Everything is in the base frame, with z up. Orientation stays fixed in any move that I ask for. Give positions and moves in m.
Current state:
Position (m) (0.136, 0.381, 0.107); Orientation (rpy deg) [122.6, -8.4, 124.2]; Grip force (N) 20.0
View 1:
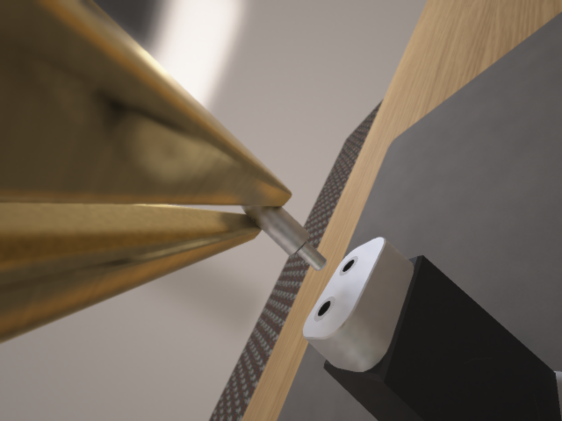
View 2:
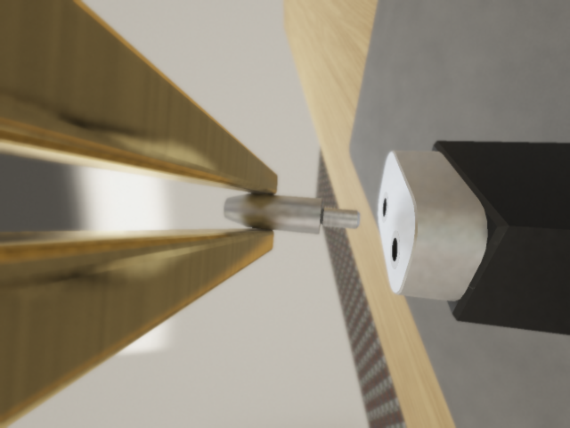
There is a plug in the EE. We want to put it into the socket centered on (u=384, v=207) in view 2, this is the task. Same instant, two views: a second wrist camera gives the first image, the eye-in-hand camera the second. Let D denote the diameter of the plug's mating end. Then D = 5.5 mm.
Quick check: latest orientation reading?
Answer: [122.6, -8.4, 124.2]
